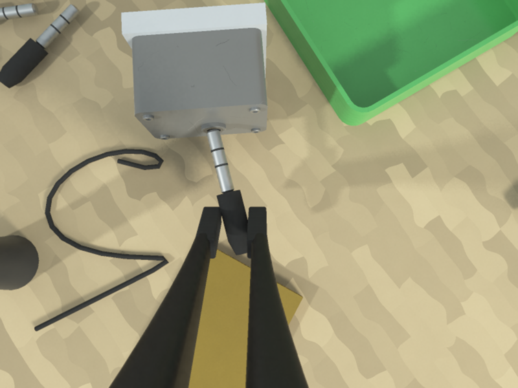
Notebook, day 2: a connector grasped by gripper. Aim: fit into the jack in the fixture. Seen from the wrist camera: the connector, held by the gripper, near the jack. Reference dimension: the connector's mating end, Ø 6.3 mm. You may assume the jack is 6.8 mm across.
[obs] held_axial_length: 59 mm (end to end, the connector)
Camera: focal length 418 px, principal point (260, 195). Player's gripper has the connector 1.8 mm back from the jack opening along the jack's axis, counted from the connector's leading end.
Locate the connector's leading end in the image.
(212, 130)
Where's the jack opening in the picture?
(213, 130)
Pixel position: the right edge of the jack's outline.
(220, 130)
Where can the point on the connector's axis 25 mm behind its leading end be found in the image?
(225, 182)
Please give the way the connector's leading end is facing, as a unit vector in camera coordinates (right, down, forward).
[-0.25, -0.97, 0.02]
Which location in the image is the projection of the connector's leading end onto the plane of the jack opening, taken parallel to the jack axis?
(212, 127)
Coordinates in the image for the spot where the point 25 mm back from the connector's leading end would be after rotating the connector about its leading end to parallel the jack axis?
(215, 183)
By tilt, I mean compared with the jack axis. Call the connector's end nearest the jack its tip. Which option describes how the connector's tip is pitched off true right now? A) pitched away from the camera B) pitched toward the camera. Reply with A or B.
B
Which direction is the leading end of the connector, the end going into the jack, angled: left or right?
left
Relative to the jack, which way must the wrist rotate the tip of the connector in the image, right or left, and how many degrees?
Right, 10.6 degrees
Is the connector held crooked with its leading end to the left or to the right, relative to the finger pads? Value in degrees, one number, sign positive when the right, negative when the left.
-14.4
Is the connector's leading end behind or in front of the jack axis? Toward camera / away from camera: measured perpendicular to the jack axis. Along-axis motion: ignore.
In front
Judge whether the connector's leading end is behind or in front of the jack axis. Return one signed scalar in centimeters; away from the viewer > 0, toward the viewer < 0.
-0.6
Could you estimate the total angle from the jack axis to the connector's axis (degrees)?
11.7
